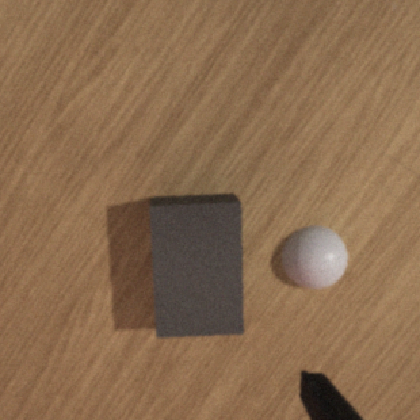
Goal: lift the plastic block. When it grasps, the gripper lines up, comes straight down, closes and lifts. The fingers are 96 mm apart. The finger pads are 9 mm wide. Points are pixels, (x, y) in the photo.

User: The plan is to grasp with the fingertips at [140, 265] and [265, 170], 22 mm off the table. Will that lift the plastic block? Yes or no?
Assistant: No
